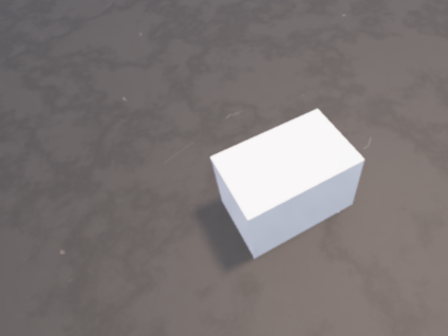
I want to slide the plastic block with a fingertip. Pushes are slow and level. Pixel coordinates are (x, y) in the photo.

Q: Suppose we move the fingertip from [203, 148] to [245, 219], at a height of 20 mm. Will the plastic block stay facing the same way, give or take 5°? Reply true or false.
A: false
